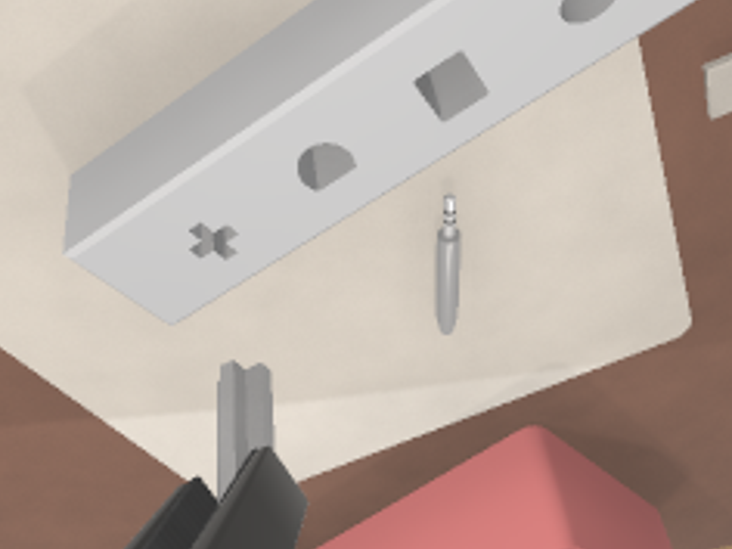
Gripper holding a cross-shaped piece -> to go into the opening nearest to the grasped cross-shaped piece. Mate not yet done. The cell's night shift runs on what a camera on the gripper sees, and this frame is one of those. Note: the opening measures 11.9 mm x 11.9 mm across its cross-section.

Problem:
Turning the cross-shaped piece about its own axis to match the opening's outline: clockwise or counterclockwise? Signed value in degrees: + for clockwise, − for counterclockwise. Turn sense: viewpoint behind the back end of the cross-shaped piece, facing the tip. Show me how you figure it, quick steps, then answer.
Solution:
Across its tip, its midline runs from (221, 385) to (266, 366)
Matched to the opening, that would run from (223, 386) to (264, 365)
So it's rolled about 5° clockwise
So: -5
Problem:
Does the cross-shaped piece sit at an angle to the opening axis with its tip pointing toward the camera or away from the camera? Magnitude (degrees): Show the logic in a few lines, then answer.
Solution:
If it were straight, the cross-shaped piece would be seen about 50° from end-on
It's seen about 53° from end-on
Its back end leans 53 - 50 = 3° away from the camera, so its tip points toward the camera
So: Toward, 3°
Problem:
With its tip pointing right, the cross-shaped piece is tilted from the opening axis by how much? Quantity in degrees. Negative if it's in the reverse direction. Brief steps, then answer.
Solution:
Tip at (243, 376)
20 mm back along its center line: (245, 454)
If it were straight, that would be at (248, 451)
The difference has a component of 2.9 px left
At about 5.19 px/mm, that's 2.9 / 5.19 = 0.6 mm
Its back end leans asin(0.6 / 20) = 2° that way, so its tip points right
So: 2
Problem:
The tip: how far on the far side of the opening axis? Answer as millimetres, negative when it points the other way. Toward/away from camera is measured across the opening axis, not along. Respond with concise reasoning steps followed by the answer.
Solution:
Tip at (243, 376), opening at (213, 241)
Gap along the axis ≈ 40.0 mm
Pushed straight in, it lands at (235, 249)
Its miss has a component of 7.3 px away from the camera
Scale that way ≈ 3.23 px/mm
Offset = 7.3 / 3.23 = 2.3 mm
So: 2.3
